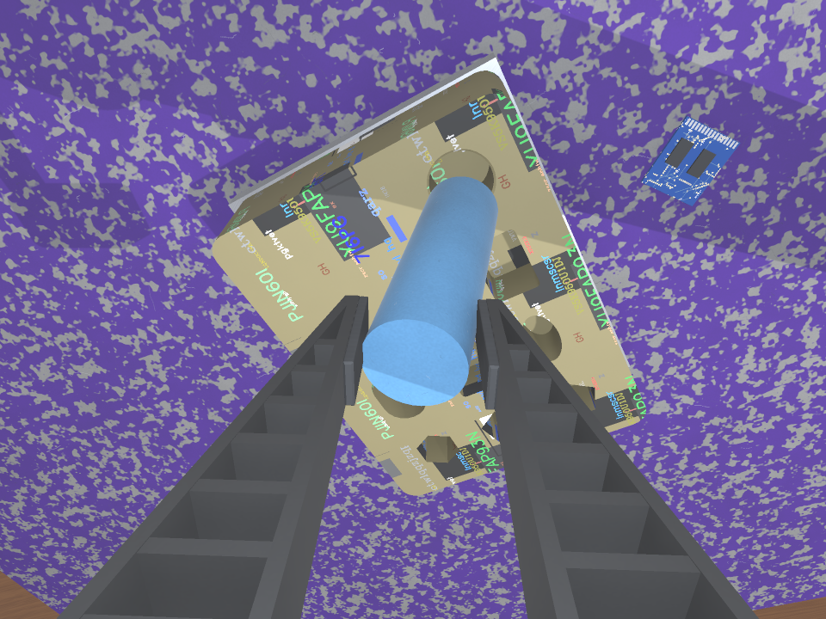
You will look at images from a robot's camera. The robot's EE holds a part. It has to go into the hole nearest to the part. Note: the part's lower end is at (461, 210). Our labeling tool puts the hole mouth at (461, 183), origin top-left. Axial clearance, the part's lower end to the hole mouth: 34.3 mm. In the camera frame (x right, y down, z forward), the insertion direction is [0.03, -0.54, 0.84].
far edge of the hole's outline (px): (464, 212)
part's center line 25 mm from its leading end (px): (452, 239)
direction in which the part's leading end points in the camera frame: [0.20, -0.54, 0.82]
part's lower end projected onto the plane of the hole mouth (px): (458, 179)
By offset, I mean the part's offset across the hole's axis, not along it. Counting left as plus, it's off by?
1 mm
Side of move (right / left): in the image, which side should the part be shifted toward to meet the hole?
Right
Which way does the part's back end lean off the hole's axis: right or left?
left
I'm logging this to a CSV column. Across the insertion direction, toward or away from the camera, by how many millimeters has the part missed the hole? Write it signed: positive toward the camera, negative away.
2
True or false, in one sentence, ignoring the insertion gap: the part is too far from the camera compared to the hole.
False, it is not too far from the camera.
